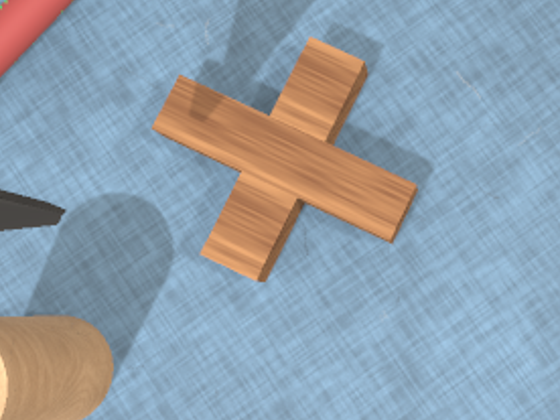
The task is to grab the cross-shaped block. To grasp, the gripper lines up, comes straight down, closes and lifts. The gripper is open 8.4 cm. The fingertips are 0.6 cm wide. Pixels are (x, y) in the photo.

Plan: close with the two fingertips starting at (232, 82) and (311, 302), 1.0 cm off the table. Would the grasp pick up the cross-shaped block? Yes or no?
Yes
